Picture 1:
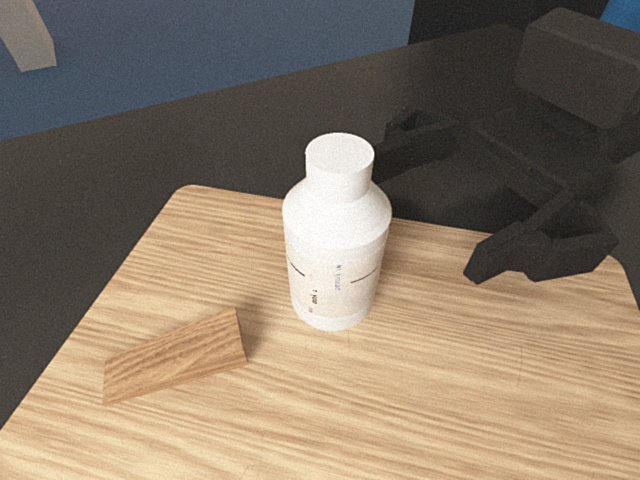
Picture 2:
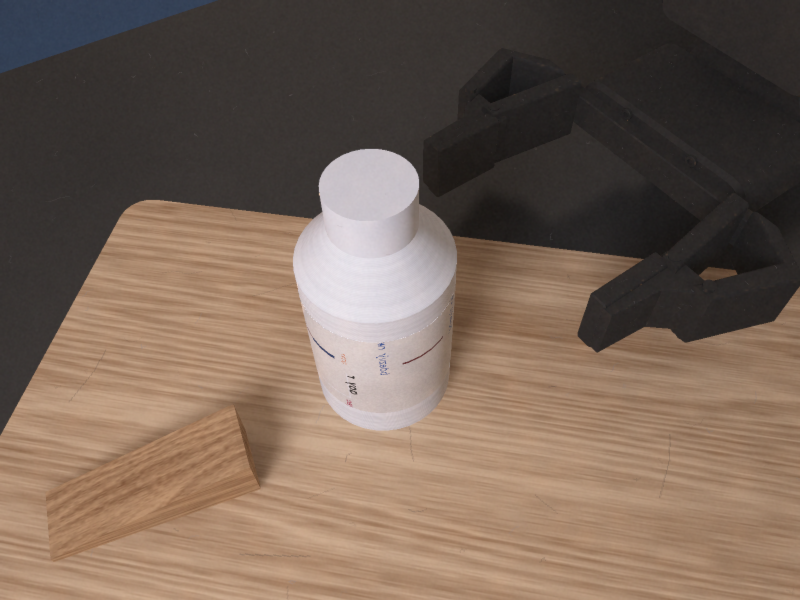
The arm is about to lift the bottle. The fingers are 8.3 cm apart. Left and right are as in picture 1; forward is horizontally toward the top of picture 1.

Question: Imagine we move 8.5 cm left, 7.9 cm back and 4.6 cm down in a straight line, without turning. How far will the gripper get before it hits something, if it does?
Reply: About 2.8 cm
